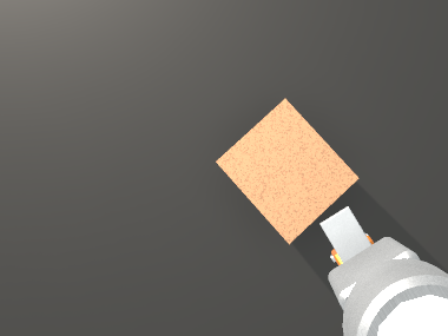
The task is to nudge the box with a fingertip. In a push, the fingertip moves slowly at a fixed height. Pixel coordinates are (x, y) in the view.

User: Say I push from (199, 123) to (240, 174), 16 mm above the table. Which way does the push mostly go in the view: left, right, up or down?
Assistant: down

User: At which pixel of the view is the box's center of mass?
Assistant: (285, 169)

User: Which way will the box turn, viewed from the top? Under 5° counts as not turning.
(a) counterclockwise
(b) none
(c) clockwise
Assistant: a
